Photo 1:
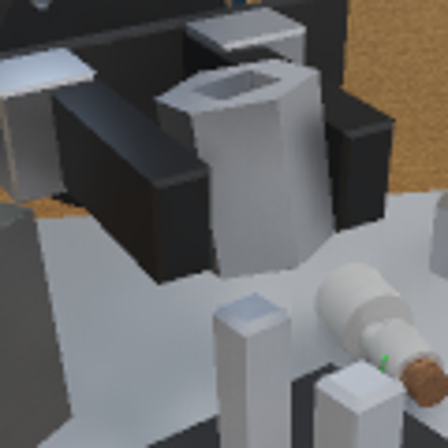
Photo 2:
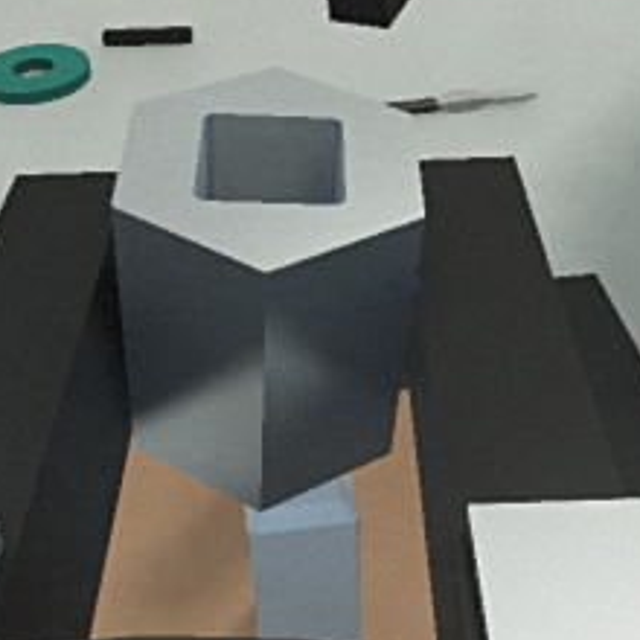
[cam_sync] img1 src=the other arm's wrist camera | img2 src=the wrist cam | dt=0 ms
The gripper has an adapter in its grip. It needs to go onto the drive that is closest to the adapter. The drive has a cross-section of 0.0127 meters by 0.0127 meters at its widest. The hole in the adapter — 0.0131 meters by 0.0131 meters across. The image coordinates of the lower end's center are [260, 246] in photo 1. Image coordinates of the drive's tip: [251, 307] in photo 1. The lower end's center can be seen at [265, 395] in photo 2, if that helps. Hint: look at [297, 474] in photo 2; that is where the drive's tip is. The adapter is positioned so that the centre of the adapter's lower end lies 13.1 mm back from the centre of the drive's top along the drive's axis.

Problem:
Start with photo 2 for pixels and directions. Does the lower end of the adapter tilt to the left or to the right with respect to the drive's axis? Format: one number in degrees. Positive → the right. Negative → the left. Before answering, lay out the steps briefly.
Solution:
Lower end at [265, 395]
30 mm back along its center line: [271, 176]
If it were straight, that would be at [244, 157]
The difference has a component of 24.8 px to the right
At about 10.9 px/mm, that's 24.8 / 10.9 = 2.3 mm
Its top leans asin(2.3 / 30) = 4° that way, so its lower end points to the left
Answer: -4

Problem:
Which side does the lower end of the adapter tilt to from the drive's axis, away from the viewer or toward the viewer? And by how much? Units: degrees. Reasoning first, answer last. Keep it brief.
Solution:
Lower end at [265, 395]
30 mm back along its center line: [271, 176]
If it were straight, that would be at [244, 157]
The difference has a component of 18.5 px toward the viewer
At about 5.59 px/mm, that's 18.5 / 5.59 = 3.3 mm
Its top leans asin(3.3 / 30) = 6° that way, so its lower end points away from the viewer
Answer: away, 6°

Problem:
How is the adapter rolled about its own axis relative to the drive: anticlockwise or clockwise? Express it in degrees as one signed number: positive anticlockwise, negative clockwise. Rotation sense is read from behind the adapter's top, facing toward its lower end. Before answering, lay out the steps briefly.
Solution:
Across its lower end, its midline runs from [142, 392] to [387, 399]
Matched to the drive, that would run from [142, 403] to [385, 387]
So it's rolled about 7° clockwise
Answer: -7

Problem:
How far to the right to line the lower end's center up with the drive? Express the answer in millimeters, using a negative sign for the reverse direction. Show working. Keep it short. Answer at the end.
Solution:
Lower end at [265, 395], drive at [297, 474]
Gap along the axis ≈ 13.1 mm
Pushed straight on, it lands at [272, 479]
Its miss has a component of 24.5 px to the left
Scale that way ≈ 8.68 px/mm
Offset = 24.5 / 8.68 = 2.8 mm
Answer: 2.8
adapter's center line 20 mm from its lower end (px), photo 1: [245, 150]
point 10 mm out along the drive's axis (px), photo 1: [250, 264]
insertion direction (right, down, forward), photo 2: [0.03, 0.82, 0.57]
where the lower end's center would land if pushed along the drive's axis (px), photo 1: [261, 302]

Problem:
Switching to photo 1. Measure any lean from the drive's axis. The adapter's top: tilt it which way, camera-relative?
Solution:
Toward the camera.

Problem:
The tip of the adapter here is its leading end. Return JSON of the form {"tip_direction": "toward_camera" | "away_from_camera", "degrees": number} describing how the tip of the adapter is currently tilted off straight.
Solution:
{"tip_direction": "toward_camera", "degrees": 3}
